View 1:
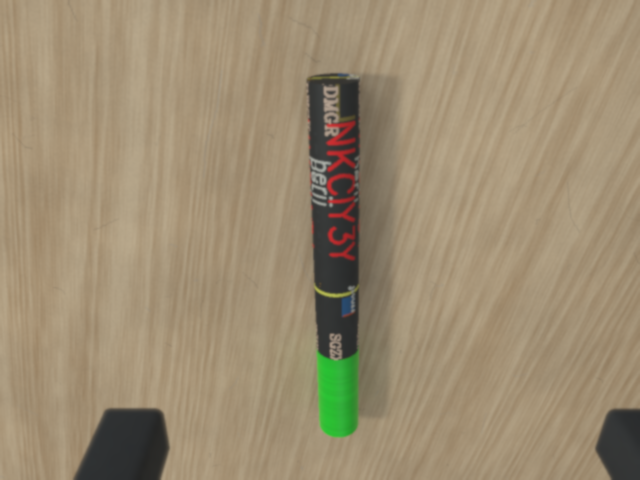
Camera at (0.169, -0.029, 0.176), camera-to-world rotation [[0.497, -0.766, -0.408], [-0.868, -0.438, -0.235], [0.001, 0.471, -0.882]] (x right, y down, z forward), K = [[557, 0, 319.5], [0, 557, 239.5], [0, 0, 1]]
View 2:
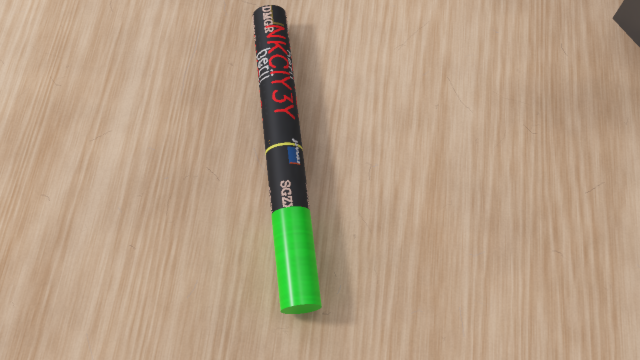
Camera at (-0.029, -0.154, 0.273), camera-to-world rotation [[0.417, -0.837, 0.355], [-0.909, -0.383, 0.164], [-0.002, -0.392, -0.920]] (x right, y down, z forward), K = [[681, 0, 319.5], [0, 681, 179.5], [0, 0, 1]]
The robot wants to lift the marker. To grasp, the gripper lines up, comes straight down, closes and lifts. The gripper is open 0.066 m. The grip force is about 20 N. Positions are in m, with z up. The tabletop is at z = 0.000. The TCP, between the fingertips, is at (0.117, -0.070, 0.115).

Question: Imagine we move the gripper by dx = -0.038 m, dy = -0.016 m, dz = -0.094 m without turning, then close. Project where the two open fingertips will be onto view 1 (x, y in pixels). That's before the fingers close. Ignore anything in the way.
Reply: (234, 301) and (430, 301)

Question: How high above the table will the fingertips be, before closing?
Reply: 0.020 m

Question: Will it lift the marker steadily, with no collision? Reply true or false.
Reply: false

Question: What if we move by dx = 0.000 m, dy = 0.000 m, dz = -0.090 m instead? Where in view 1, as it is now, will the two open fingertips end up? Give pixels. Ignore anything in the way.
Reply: (241, 194) and (463, 194)

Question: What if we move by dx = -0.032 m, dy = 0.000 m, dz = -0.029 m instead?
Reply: (144, 420) and (441, 420)

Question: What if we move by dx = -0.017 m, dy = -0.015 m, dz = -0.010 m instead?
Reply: (220, 473) and (573, 473)
